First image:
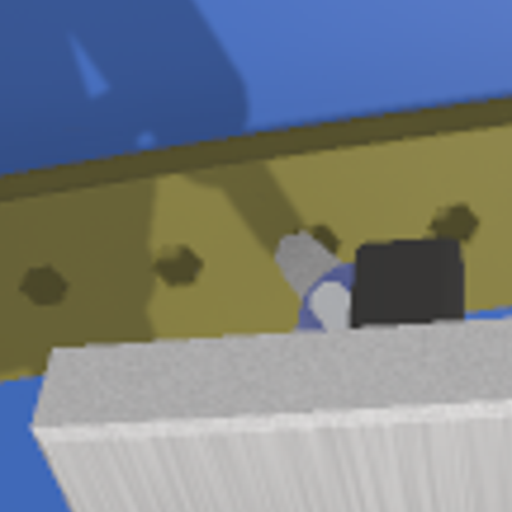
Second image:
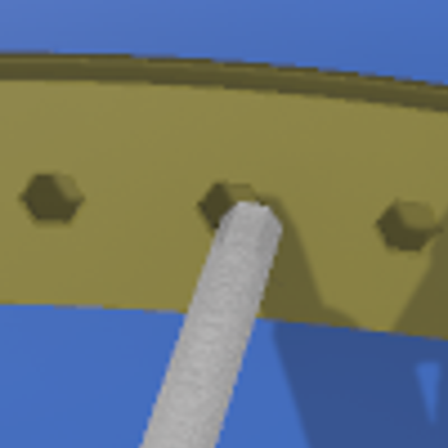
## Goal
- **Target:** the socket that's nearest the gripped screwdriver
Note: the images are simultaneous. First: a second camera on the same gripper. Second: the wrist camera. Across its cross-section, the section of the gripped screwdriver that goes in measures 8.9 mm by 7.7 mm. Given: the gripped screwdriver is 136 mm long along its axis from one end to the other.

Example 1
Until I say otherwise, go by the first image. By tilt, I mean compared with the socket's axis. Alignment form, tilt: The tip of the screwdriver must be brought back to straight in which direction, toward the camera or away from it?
The tip must be brought back 18.8° toward the camera.

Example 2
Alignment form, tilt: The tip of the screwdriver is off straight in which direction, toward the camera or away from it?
The tip is off straight by 18.8° away from the camera.

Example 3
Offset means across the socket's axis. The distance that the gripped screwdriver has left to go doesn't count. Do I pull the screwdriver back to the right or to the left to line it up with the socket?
right

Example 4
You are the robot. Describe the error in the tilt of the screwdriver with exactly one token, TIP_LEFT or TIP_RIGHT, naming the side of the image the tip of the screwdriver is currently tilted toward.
TIP_LEFT
